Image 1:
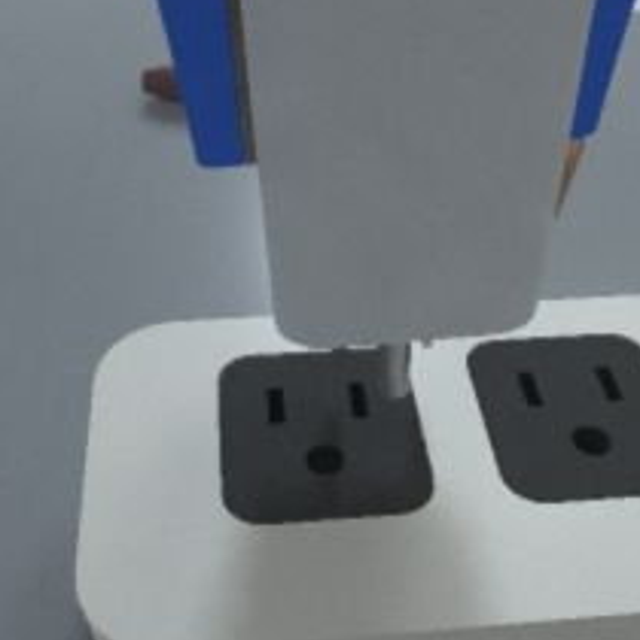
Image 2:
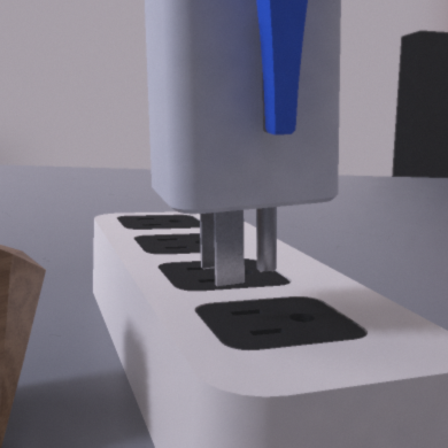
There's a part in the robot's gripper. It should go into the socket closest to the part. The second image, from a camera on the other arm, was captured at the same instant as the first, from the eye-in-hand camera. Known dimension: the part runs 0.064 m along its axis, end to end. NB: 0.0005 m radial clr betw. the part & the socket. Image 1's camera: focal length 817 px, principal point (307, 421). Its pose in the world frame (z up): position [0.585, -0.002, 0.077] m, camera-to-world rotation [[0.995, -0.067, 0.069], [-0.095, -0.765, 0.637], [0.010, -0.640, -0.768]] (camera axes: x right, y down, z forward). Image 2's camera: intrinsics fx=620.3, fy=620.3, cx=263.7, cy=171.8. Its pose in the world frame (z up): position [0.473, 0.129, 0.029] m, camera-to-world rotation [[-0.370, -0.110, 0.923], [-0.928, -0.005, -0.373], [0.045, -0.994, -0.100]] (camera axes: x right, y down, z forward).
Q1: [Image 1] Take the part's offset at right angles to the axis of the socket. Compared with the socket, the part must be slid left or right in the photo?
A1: Left
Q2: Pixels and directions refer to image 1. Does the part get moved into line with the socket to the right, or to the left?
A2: left
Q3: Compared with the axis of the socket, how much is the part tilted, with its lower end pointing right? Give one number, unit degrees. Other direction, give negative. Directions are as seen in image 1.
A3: 4
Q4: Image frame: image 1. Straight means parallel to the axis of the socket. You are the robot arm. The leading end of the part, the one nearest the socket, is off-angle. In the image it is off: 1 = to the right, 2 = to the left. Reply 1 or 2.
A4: 1
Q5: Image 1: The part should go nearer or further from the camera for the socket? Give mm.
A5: Nearer, 7 mm.
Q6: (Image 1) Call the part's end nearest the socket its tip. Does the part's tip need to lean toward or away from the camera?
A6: It needs to lean away from the camera.
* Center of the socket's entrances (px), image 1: (320, 428)
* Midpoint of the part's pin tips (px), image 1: (386, 362)
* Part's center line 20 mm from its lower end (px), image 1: (389, 247)
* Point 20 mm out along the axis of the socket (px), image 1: (324, 331)
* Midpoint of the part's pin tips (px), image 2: (243, 273)
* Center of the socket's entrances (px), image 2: (278, 319)
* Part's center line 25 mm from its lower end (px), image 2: (241, 167)
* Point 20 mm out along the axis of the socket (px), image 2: (282, 231)
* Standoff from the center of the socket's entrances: 8 mm
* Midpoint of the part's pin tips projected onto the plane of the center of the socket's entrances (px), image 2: (241, 307)
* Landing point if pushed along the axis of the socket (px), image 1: (382, 398)
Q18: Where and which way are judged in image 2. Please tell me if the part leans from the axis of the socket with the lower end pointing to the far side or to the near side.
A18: Far side
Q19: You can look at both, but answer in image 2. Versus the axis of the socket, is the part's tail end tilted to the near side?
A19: Yes
